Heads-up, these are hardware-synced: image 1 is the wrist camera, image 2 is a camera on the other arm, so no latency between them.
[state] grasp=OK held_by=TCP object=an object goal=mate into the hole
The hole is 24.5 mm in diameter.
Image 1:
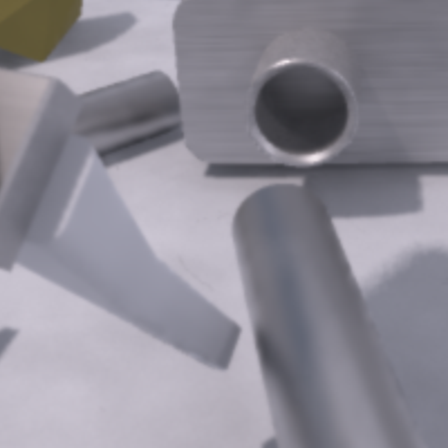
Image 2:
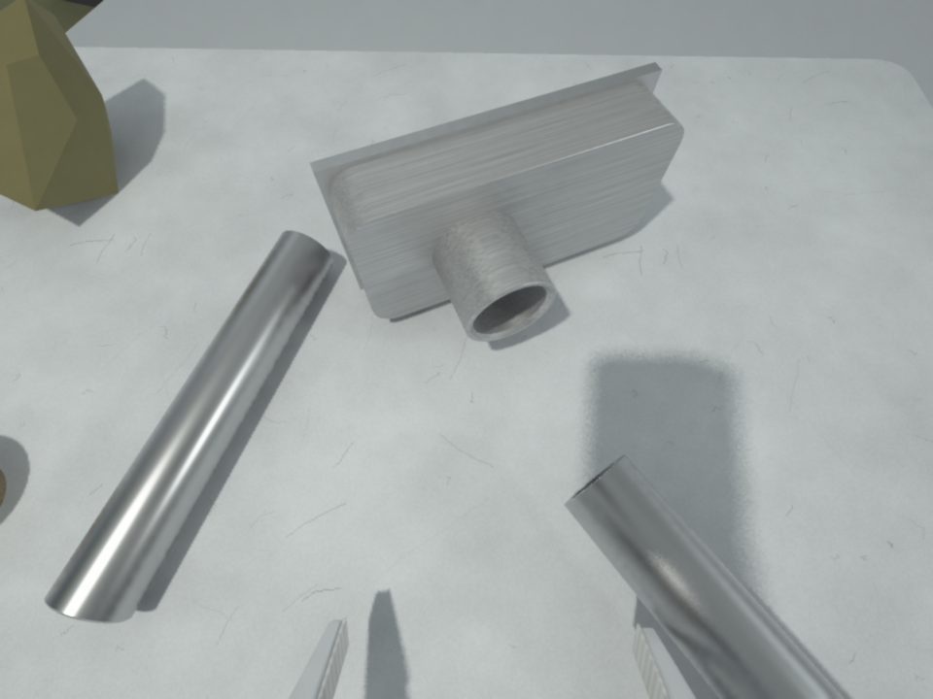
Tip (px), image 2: [594, 479]
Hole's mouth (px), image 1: [300, 114]
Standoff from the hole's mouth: 51.9 mm
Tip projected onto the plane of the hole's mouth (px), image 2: [510, 322]
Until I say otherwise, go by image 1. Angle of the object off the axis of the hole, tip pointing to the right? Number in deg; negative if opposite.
-14
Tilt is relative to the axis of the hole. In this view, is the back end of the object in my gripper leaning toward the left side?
No
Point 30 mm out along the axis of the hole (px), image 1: [289, 163]
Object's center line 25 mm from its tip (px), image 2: [664, 562]
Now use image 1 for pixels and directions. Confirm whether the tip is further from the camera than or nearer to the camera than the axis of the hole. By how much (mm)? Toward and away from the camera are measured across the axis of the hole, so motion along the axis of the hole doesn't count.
4.9 mm further
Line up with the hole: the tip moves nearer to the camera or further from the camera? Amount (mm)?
4.9 mm nearer
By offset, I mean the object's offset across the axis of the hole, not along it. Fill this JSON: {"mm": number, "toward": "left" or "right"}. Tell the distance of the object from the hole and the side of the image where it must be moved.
{"mm": 1.4, "toward": "left"}
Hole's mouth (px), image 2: [512, 314]
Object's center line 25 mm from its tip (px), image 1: [299, 289]
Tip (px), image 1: [281, 228]
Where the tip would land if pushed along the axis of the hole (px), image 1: [302, 133]
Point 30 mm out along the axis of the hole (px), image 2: [558, 401]
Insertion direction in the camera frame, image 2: [-0.39, -0.83, 0.39]
